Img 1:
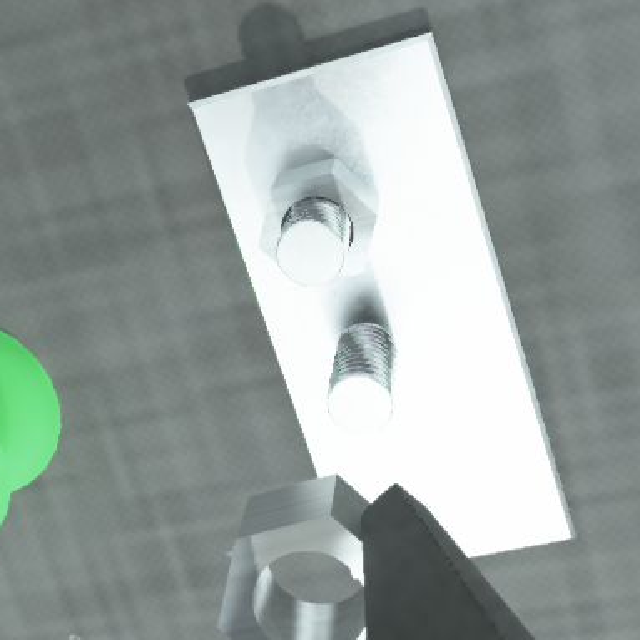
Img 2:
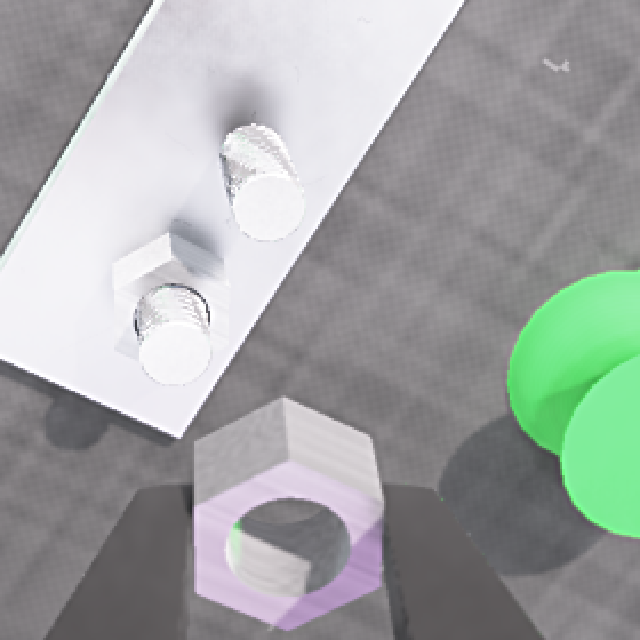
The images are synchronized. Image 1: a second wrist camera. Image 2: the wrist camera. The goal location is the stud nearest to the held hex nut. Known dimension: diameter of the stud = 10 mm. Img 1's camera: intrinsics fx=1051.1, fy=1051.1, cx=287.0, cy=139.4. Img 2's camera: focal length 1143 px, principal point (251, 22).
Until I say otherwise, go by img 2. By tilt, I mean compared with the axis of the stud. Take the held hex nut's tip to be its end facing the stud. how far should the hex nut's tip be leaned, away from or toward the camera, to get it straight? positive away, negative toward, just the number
+2.4°

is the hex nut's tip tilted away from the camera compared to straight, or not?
no

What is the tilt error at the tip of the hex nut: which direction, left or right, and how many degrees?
Right, 5.7°

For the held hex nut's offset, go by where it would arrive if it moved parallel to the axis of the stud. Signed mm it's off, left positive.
6.5 mm

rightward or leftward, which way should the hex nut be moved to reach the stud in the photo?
rightward

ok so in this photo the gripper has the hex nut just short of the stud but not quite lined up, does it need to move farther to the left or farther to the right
farther to the right

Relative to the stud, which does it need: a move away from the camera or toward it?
toward

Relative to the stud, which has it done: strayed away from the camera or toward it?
away
